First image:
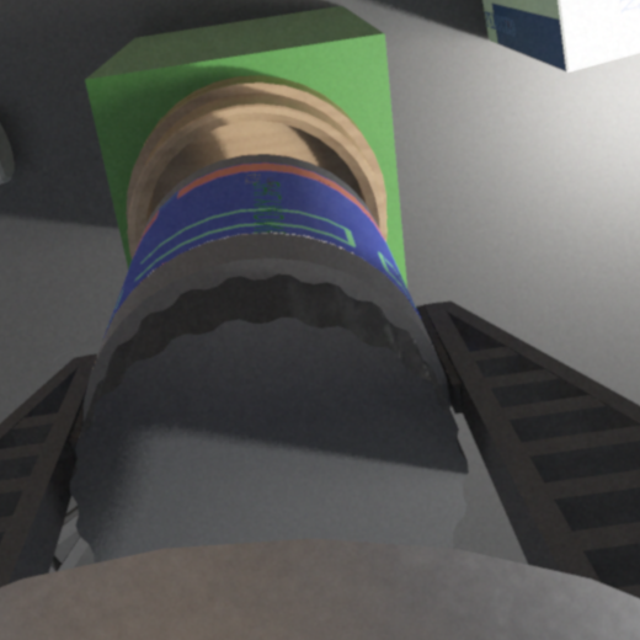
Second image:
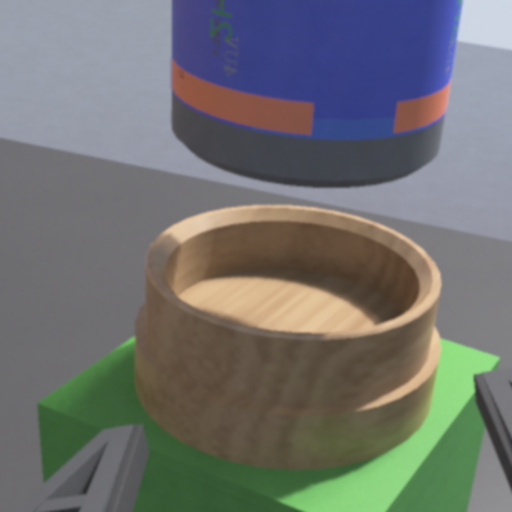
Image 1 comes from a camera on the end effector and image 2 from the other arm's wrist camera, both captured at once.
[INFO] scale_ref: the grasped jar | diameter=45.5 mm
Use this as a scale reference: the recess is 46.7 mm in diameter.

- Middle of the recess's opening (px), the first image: [257, 235]
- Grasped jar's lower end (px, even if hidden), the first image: [261, 274]
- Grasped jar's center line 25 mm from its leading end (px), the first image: [264, 332]
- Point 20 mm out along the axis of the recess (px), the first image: [258, 270]
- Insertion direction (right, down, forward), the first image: [-0.02, -0.39, 0.92]
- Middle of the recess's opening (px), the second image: [294, 262]
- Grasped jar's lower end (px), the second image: [305, 141]
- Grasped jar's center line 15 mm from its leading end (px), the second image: [312, 52]
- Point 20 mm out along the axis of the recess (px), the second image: [302, 157]
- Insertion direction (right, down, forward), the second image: [-0.09, 0.84, 0.53]
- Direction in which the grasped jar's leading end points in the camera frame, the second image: [-0.08, 0.84, 0.53]
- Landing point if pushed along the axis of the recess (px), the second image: [295, 261]
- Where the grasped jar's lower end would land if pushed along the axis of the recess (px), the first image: [260, 235]
